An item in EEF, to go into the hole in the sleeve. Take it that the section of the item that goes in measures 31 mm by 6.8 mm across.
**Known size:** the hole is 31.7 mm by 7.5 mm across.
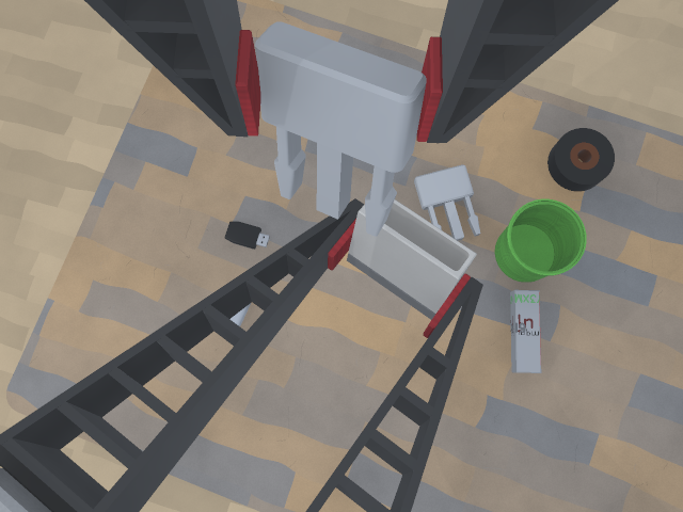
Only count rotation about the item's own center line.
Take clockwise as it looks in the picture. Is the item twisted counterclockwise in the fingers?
no

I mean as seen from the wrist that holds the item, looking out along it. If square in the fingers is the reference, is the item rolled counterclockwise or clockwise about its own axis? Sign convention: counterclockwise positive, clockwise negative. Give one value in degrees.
-26

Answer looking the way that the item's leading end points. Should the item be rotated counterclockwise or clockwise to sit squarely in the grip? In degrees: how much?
counterclockwise, 26°
